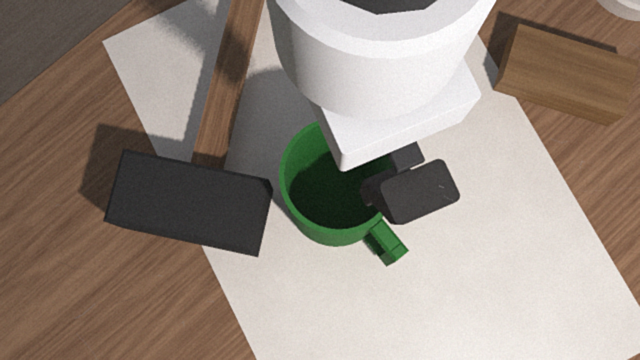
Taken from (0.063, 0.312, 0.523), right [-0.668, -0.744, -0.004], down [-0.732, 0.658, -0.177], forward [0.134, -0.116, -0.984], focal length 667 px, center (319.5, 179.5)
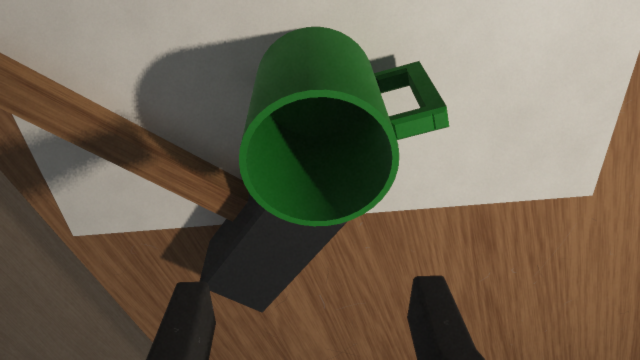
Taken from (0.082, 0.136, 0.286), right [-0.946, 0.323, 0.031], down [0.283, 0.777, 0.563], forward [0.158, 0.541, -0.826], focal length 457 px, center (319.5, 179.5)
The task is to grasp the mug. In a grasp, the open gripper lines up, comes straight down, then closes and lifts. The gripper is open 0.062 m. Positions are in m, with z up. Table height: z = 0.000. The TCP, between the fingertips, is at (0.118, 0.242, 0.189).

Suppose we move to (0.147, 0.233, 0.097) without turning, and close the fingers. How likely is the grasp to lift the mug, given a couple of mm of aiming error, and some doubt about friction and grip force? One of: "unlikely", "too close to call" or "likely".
too close to call

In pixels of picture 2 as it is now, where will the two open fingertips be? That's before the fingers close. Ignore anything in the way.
(178, 154) and (308, 151)

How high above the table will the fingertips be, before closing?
0.097 m

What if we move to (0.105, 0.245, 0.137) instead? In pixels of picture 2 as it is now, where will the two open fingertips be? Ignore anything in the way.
(265, 200) and (417, 197)

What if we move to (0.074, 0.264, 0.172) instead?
(360, 275) and (533, 271)

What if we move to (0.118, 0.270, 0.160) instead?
(255, 289) and (410, 285)

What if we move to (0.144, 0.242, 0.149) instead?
(169, 239) and (325, 235)

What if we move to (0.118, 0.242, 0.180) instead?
(217, 282) and (404, 277)

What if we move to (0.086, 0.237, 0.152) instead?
(301, 193) and (471, 189)

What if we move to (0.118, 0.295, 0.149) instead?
(279, 307) and (417, 303)
